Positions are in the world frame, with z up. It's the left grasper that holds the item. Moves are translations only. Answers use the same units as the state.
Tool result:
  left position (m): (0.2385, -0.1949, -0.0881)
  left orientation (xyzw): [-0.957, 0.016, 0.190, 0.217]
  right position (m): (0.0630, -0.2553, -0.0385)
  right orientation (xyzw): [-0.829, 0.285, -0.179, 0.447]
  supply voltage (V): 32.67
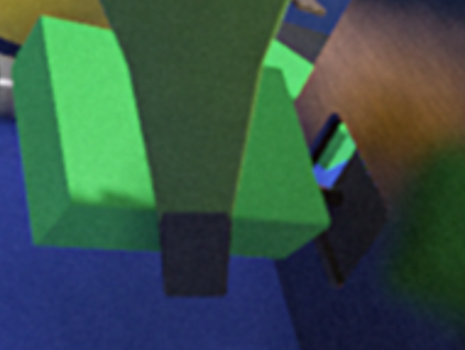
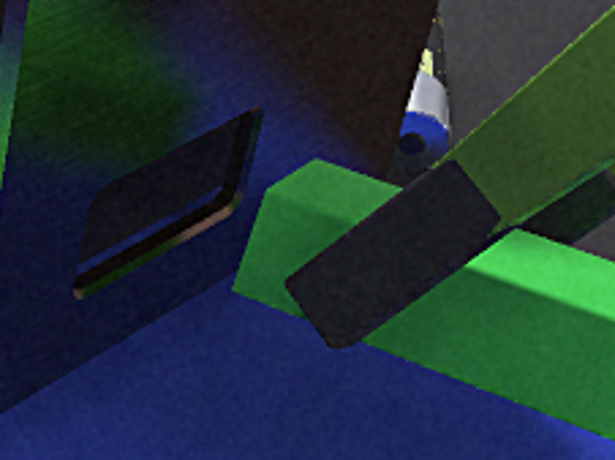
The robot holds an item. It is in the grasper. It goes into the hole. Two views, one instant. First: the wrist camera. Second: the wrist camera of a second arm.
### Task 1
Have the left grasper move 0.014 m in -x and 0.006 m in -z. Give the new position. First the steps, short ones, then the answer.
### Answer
Now at (0.2385, -0.1949, -0.0881)
Move by (-0.0140, 0.0000, -0.0060)
x: 0.2385 - 0.0140 = 0.2245
y: -0.1949 + 0.0000 = -0.1949
z: -0.0881 - 0.0060 = -0.0941
Answer: (0.2245, -0.1949, -0.0941)
